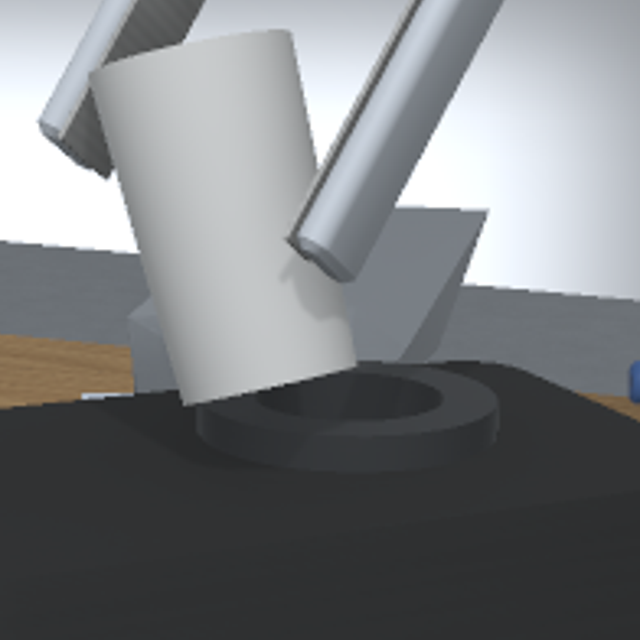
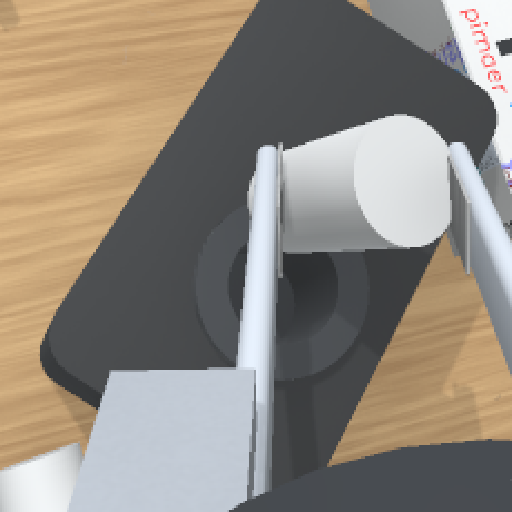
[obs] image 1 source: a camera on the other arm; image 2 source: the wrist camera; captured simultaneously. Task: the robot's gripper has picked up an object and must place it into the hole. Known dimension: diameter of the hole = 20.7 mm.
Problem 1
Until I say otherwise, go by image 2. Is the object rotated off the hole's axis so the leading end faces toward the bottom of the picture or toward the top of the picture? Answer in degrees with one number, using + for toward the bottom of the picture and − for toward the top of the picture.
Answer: -3

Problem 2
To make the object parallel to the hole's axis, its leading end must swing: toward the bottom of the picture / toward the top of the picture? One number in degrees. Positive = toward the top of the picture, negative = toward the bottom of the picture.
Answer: -3

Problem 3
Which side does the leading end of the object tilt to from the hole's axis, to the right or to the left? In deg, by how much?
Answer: Left, 19°

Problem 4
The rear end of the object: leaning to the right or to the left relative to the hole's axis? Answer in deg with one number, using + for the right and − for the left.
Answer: +19

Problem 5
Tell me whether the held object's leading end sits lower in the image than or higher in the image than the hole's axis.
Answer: Higher

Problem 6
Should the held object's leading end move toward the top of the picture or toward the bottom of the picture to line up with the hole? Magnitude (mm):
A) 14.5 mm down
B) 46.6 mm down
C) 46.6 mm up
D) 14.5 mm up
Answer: A

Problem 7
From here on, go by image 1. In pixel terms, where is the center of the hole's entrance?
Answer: [348, 395]

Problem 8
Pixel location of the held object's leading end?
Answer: [270, 385]

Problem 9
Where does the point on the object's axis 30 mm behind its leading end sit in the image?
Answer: [200, 97]

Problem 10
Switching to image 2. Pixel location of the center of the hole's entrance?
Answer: [284, 285]

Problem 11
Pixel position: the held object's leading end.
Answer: [291, 201]

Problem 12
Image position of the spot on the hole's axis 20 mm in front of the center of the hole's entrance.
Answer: [311, 272]

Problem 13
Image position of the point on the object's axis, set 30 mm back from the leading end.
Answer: [390, 183]

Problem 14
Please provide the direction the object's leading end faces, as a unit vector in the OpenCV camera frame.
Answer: [-0.54, 0.25, 0.80]

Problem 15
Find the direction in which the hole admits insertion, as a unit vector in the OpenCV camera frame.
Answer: [-0.24, 0.35, 0.91]

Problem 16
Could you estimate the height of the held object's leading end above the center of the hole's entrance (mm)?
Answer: 4.1 mm

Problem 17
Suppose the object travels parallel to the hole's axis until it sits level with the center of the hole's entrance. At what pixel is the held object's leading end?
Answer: [286, 205]

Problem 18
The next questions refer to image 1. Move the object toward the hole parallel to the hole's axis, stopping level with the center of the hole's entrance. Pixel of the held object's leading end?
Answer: [270, 423]
